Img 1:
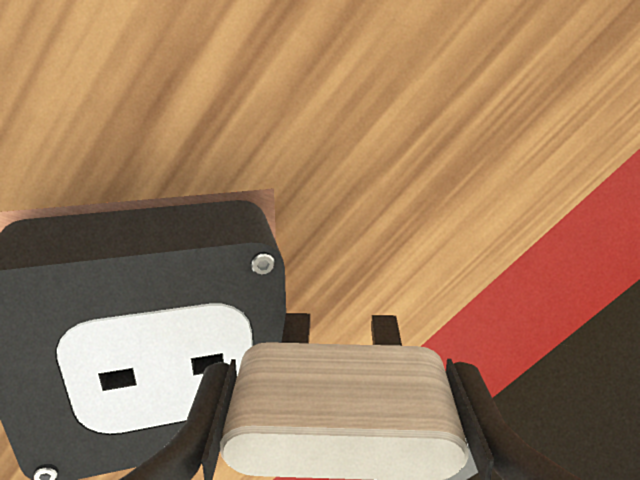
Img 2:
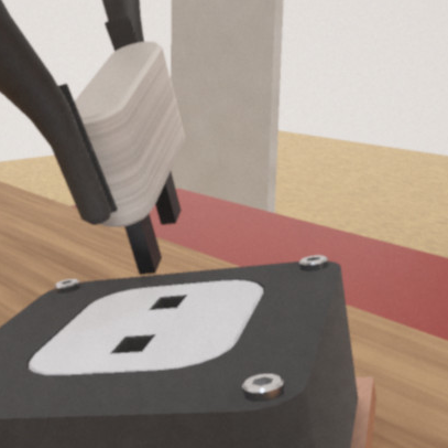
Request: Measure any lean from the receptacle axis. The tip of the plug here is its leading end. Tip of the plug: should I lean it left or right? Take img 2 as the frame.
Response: Left.

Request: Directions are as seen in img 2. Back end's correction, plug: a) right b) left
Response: a

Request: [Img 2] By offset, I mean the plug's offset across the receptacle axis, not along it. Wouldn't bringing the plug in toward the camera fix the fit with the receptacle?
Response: Yes

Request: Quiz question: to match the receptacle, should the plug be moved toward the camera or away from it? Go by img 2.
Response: Toward it

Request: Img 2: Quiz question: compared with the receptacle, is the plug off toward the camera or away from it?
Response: Away from it

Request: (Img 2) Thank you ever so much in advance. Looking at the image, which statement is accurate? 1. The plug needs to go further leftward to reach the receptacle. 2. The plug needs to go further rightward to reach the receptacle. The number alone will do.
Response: 1

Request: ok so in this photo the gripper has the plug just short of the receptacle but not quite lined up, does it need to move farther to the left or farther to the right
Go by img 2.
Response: farther to the left

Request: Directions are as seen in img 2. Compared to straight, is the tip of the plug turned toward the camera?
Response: No

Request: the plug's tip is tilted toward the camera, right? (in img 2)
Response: no
